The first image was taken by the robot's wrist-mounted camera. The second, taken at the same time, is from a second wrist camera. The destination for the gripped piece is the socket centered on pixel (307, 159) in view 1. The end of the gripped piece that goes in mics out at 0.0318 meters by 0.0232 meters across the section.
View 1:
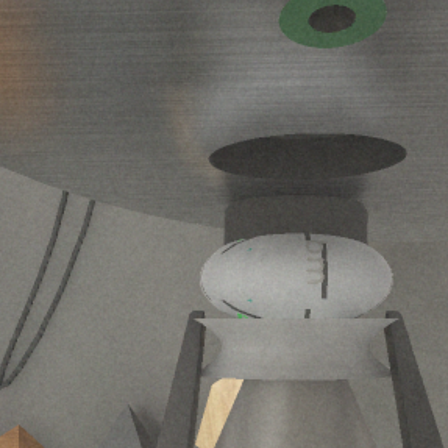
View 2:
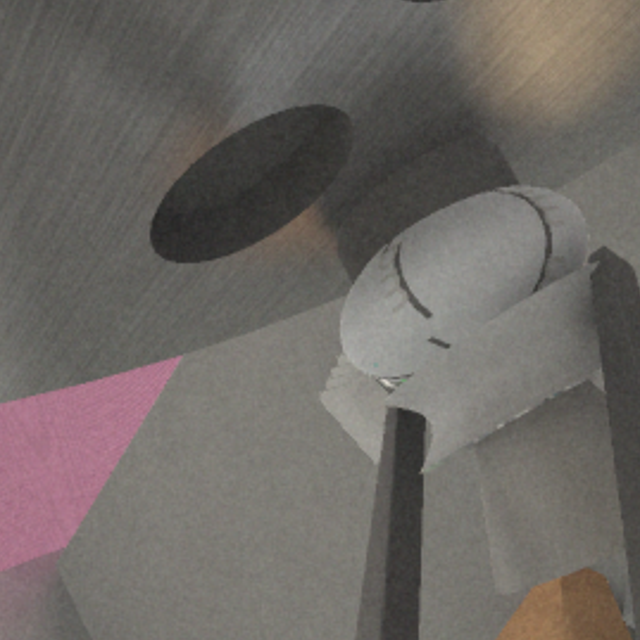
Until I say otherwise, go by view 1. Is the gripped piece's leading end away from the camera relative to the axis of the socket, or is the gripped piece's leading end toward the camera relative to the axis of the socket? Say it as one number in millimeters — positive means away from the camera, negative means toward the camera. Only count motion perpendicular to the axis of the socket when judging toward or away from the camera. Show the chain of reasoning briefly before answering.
View 1: tip at (295, 207), socket at (307, 159)
View 2: tip at (412, 197), socket at (253, 192)
Let g be the gap along the axis, d the offset away from view 1's camera, and s the offset to the right in view 1
s ≈ -2.3 mm
In view 1 it looks 9.9 mm out along the axis: 0.95 g + 0.3 d = 9.9
In view 2 it looks 20.7 mm across the axis (right is positive): 0.76 d + 0.65 s = 20.7
Solving: g = 1.2 mm, d = 29.2 mm
=> +29.2

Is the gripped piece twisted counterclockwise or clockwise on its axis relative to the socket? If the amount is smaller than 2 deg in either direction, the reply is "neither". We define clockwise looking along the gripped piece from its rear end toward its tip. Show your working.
Across its tip, its midline runs from (228, 207) to (362, 207)
Matched to the socket, that would run from (228, 207) to (362, 207)
So it's rolled about 0°
=> neither

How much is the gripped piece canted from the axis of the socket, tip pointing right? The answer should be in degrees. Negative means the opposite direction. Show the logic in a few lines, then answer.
Tip at (295, 207)
50 mm back along its center line: (295, 432)
If it were straight, that would be at (299, 432)
The difference has a component of 4.3 px left
At about 4.51 px/mm, that's 4.3 / 4.51 = 1.0 mm
Its rear end leans asin(1.0 / 50) = 1° that way, so its tip points right
=> +1

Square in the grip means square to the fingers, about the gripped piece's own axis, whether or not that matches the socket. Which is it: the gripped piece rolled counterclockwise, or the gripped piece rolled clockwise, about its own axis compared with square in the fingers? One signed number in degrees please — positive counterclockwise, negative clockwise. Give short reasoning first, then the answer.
Across its tip, its midline runs from (228, 207) to (362, 207)
Square in the fingers, that would run from (228, 207) to (362, 207)
So it's rolled about 0°
=> 0

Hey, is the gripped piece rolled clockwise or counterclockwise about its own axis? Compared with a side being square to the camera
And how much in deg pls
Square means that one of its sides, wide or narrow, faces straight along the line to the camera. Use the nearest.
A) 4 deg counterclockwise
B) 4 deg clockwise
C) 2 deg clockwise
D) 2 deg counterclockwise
C

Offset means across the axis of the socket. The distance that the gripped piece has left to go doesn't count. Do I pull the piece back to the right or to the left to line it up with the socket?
right

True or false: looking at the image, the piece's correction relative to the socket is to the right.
True
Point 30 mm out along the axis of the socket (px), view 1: (310, 342)
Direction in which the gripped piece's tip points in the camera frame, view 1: [0.00, -1.00, 0.00]
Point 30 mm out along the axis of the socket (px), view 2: (364, 407)
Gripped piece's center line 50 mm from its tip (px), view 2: (573, 494)
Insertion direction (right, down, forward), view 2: [-0.47, -0.86, 0.18]
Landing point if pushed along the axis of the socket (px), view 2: (408, 191)
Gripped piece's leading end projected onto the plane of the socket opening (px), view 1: (295, 201)

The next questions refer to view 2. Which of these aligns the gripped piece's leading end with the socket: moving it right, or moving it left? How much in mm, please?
Left, 18.5 mm

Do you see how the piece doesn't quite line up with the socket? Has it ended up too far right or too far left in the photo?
It's ended up too far right.
